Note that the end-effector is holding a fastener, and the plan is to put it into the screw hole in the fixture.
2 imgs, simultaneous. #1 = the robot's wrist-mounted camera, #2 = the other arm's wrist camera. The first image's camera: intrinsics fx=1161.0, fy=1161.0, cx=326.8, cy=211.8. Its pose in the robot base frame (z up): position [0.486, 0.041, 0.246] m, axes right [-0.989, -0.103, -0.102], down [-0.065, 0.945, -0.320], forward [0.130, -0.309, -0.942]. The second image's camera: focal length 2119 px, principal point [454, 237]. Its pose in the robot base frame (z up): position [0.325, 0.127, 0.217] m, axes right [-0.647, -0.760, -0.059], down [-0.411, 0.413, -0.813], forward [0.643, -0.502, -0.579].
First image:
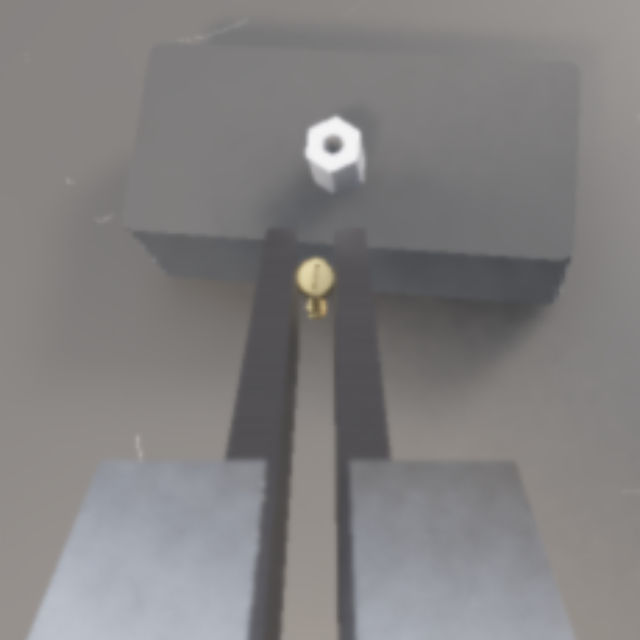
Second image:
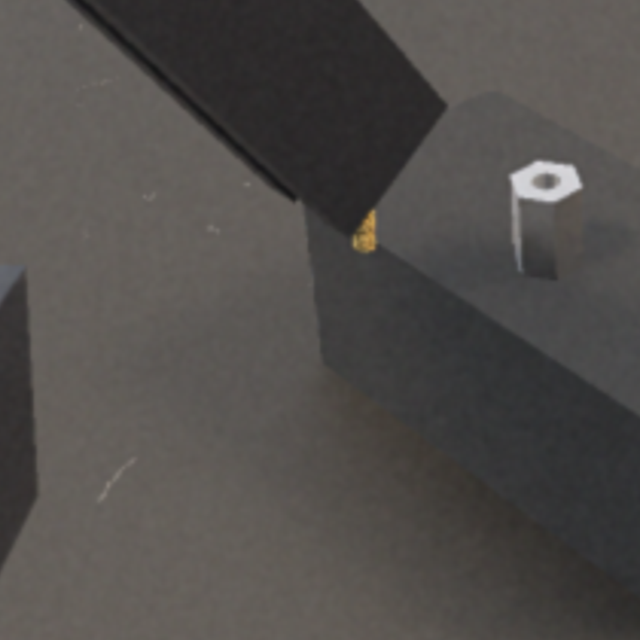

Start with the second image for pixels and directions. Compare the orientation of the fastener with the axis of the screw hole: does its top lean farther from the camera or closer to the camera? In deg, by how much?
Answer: Unclear from this view: somewhere between 12.0° closer and 28.0° farther. I'd look again from closer, or from another side.
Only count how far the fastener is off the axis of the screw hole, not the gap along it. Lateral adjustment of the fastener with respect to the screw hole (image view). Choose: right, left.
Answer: Right
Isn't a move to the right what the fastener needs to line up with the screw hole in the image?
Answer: Yes
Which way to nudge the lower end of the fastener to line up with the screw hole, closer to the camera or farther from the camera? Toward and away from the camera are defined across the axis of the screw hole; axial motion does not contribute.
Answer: Farther
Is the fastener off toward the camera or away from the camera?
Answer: toward the camera
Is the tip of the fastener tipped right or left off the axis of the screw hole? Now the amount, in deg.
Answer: Unclear from this view: probably between 28.0° left and 4.0° right. A closer look or another angle would help.
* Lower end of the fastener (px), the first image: [317, 311]
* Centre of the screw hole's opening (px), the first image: [333, 144]
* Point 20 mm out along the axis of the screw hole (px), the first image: [321, 99]
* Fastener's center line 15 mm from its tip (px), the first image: [316, 292]
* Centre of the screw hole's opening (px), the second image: [545, 181]
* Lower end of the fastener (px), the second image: [364, 245]
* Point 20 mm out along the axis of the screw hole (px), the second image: [541, 60]
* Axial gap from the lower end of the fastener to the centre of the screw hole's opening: 6.4 mm
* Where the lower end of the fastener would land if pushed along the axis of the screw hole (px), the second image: [368, 284]
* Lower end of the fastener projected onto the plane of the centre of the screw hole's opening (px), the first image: [321, 320]
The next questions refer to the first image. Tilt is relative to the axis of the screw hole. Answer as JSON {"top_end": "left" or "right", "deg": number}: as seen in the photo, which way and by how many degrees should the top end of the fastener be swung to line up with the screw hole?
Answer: {"top_end": "left", "deg": 5.0}
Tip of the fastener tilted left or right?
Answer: Left
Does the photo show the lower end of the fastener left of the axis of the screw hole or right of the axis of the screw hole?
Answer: Left
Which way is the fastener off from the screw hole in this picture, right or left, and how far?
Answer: Left, 12.2 mm
